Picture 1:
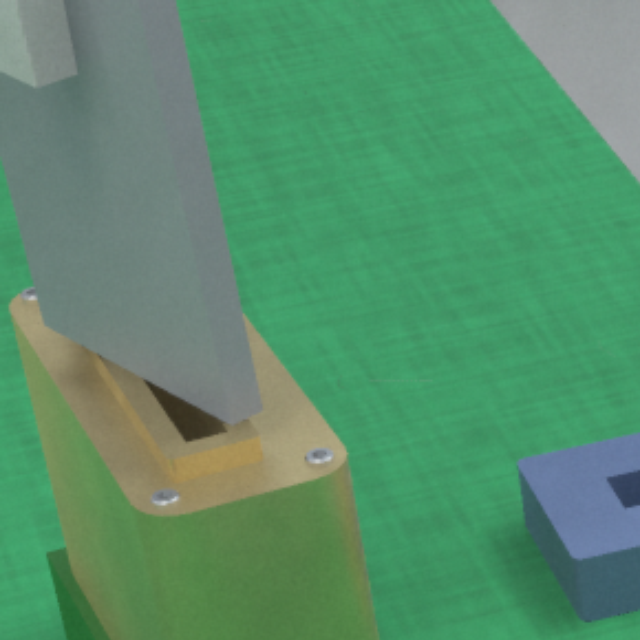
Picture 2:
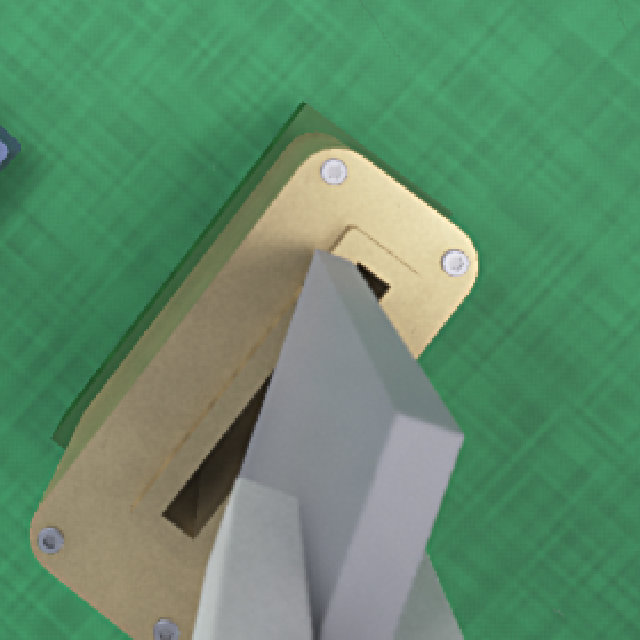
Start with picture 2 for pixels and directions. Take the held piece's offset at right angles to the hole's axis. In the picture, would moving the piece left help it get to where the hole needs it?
Yes
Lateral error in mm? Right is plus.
1 mm
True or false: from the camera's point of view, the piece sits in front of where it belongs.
False
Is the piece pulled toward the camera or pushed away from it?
pushed
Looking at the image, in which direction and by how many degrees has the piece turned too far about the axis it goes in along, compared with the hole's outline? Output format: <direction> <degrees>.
counterclockwise 18.6
